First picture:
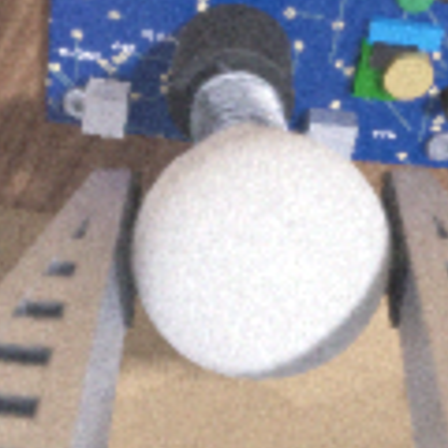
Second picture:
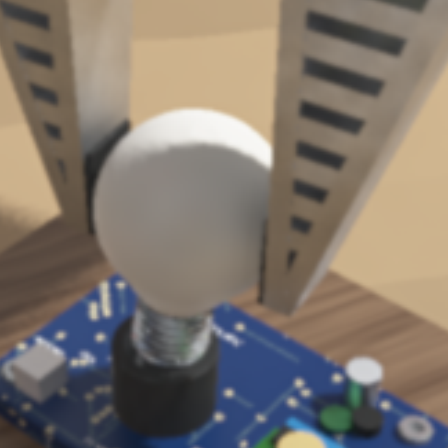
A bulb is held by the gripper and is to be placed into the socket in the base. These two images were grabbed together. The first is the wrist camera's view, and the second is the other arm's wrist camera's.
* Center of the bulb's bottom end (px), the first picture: (235,107)
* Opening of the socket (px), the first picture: (230,104)
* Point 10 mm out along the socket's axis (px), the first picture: (227,149)
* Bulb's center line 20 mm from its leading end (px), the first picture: (252,207)
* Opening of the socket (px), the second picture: (165,342)
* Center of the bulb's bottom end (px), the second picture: (169,340)
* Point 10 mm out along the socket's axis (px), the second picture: (166,295)
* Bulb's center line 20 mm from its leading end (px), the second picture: (185,248)
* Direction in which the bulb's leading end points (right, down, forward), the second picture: [-0.09, 0.66, 0.74]
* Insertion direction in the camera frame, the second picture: [0.00, 0.72, 0.69]
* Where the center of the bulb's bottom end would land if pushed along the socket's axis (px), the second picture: (169,343)
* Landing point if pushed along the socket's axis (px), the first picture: (235,104)
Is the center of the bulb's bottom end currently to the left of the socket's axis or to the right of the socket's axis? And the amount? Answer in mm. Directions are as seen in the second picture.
Right, 1 mm
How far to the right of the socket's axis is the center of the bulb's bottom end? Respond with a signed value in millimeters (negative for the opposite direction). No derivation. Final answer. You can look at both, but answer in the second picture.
1
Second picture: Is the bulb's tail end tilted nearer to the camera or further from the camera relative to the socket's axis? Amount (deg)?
Nearer, 4.4°
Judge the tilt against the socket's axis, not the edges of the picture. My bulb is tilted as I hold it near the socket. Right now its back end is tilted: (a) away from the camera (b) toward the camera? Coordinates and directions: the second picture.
b
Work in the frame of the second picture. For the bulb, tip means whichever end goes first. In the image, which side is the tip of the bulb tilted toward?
Left
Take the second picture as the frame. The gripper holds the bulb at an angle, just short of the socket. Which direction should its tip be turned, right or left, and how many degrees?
Right, 5.6 degrees
